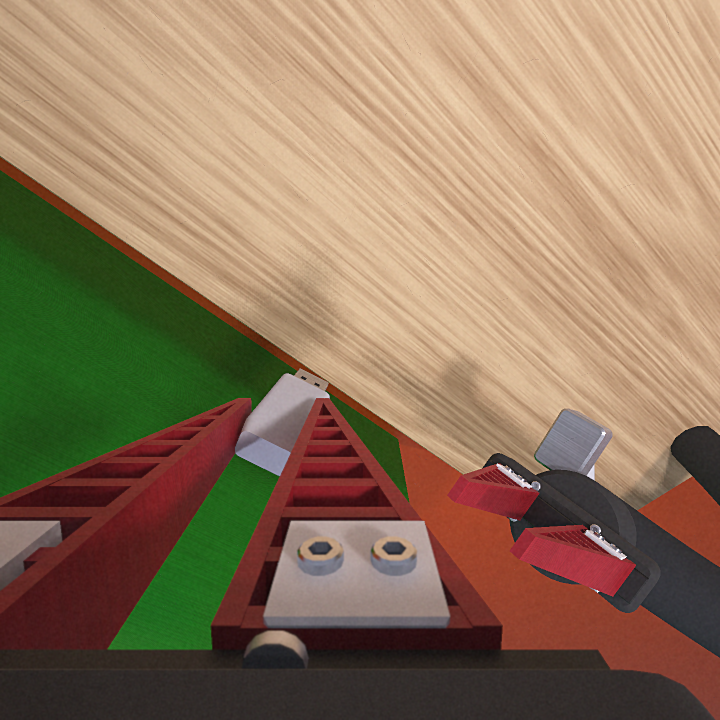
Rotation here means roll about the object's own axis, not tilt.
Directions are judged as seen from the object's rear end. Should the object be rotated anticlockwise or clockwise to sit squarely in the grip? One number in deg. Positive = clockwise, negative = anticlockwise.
-25
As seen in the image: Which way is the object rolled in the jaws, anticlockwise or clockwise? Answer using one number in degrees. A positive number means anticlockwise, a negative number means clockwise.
-25
